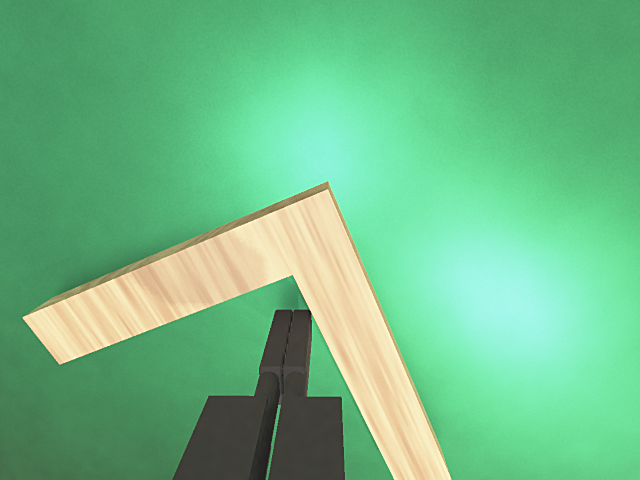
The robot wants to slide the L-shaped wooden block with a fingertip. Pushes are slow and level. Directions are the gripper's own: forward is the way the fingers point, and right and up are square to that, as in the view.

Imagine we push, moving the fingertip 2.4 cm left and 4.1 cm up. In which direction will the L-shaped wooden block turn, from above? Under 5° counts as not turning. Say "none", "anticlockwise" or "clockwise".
none
